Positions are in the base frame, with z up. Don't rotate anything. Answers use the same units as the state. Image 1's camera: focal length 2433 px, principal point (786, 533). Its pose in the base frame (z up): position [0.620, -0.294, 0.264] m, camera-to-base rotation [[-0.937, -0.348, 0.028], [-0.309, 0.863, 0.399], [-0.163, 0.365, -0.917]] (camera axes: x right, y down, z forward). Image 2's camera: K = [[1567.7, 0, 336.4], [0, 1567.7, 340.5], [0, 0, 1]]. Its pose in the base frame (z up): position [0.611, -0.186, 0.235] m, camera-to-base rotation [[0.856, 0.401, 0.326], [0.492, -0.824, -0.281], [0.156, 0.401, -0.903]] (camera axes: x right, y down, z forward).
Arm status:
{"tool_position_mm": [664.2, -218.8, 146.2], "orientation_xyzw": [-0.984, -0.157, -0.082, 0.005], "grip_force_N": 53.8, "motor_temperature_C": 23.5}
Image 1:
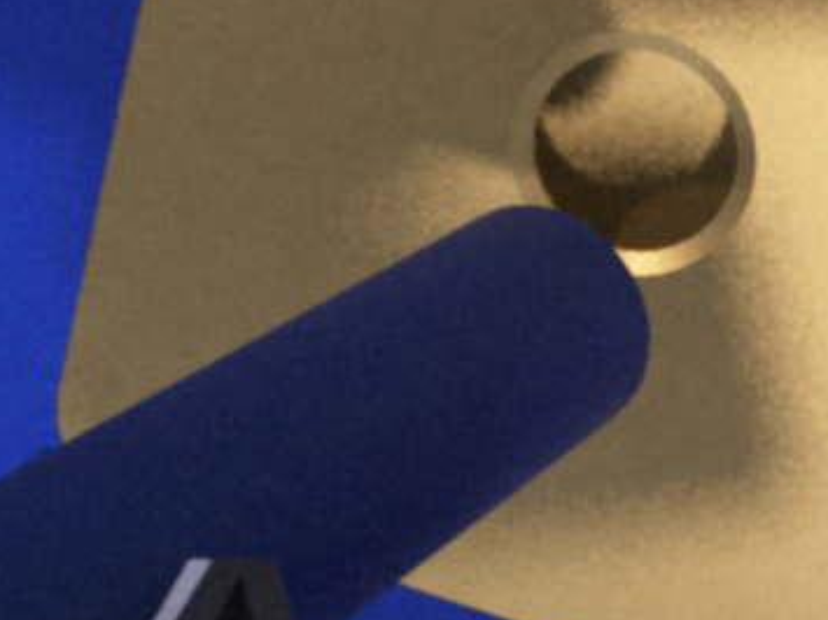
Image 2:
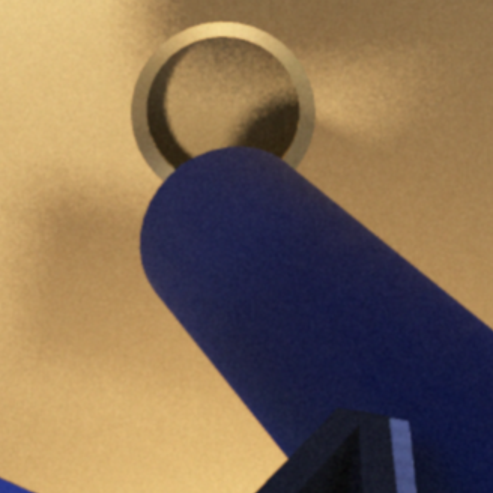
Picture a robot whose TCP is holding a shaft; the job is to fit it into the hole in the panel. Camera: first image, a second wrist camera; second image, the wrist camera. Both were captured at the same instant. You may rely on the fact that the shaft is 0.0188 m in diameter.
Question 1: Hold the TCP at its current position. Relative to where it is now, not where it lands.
[0.0, 0.0, 0.0]
